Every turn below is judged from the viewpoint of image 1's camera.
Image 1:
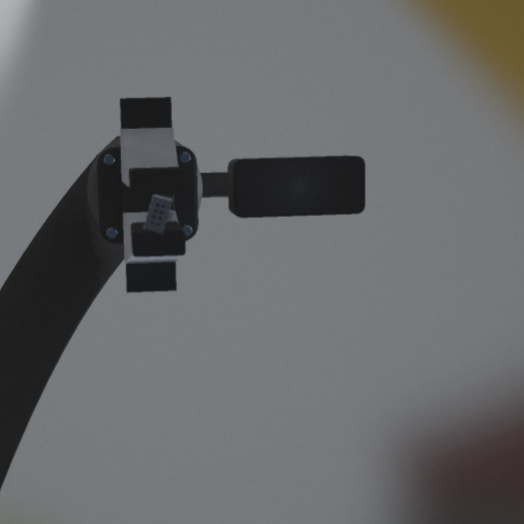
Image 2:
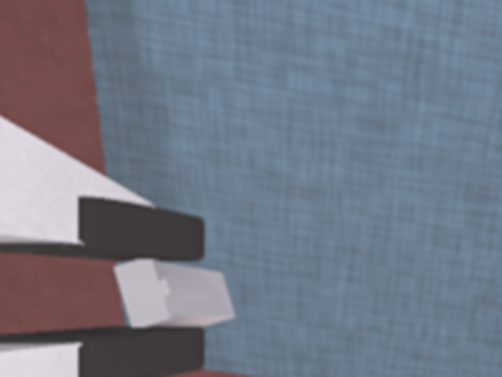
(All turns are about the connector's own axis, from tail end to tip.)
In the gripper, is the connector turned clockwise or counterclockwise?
Clockwise

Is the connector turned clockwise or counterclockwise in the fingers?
Clockwise
